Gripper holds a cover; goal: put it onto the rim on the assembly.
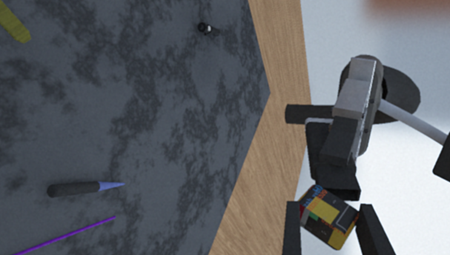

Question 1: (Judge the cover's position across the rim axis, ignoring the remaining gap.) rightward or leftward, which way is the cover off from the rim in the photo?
leftward
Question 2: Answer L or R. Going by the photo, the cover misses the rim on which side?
L
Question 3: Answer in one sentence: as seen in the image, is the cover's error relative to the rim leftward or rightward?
Its error is leftward.
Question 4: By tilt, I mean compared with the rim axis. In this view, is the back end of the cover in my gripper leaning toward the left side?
Yes
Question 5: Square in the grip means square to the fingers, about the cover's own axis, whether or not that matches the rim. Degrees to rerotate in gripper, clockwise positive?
-10°
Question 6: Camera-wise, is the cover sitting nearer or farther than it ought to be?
nearer
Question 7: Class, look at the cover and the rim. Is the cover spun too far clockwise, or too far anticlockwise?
clockwise
